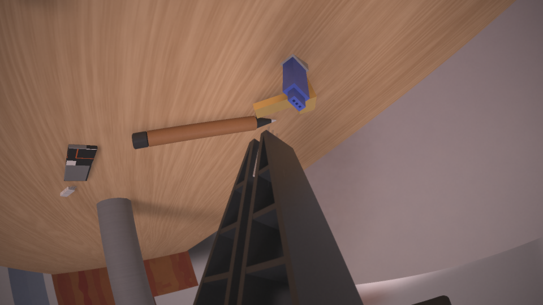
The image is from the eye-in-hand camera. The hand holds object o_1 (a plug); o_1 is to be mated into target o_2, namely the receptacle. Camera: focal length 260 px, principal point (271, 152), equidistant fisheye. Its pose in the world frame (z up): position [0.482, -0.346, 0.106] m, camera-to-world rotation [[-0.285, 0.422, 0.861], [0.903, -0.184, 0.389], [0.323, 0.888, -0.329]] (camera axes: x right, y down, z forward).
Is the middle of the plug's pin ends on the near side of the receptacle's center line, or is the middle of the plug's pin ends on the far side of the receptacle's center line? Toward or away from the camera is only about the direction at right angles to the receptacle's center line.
Near side
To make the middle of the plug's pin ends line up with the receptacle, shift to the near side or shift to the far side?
Far side
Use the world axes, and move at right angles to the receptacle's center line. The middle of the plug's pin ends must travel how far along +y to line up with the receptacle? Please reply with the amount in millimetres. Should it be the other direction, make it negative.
11
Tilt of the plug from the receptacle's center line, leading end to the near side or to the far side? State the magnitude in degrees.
Can't tell exactly from this view: somewhere between 6 degrees to the near side and 32 degrees to the far side. A closer look or another angle would help.
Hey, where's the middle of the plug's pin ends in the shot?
(272, 130)
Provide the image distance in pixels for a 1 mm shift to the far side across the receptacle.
1.5
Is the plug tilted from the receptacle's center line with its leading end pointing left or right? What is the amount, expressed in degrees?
Unclear from this view: somewhere between 29 degrees left and 9 degrees right. A closer look or another angle would help.
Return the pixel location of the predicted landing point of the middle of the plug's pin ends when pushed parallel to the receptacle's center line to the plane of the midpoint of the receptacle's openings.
(274, 95)
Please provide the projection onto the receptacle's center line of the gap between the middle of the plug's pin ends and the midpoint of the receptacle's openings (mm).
28 mm
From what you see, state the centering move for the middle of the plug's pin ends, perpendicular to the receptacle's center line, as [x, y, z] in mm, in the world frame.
[1.2, 11.3, 6.2]
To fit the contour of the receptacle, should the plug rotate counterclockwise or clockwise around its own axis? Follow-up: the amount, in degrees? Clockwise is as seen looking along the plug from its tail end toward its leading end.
Clockwise, 2 degrees
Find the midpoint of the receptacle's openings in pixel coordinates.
(296, 103)
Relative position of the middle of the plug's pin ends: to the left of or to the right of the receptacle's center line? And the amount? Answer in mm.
Left, 12 mm
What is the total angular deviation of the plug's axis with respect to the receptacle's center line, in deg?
5 degrees
